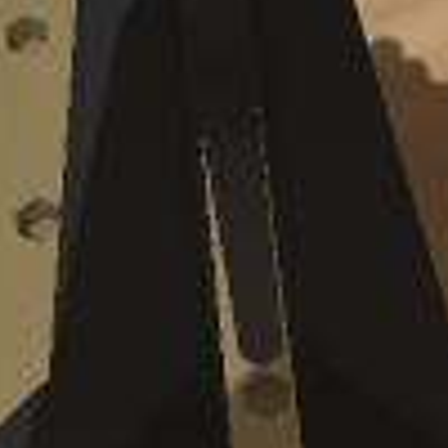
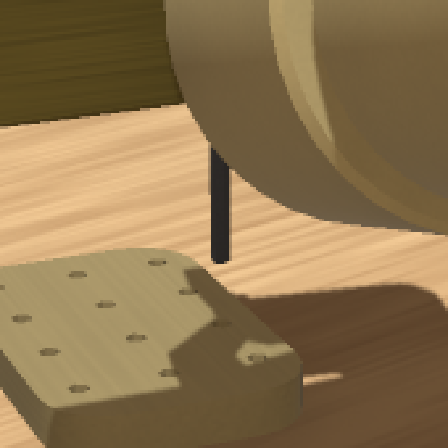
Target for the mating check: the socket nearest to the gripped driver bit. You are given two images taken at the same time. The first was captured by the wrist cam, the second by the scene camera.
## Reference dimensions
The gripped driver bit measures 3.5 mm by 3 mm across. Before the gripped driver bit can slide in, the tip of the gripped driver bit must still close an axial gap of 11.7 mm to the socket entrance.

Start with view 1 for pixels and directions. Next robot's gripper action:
It's lined up and straight, so slide it straight in.
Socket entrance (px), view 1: (266, 395)
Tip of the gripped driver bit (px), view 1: (260, 343)
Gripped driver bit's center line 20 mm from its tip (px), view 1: (245, 233)
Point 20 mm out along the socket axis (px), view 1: (252, 302)
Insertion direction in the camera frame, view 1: [-0.03, 0.47, 0.88]
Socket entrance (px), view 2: (221, 323)
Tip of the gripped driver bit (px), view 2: (221, 260)
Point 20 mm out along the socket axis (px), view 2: (219, 215)
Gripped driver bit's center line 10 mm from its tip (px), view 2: (220, 205)
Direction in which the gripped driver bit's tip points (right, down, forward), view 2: [0.02, 0.92, 0.39]
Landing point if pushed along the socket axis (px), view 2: (221, 323)
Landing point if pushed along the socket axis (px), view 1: (268, 395)
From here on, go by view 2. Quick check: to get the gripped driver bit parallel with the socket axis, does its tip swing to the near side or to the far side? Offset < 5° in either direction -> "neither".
neither
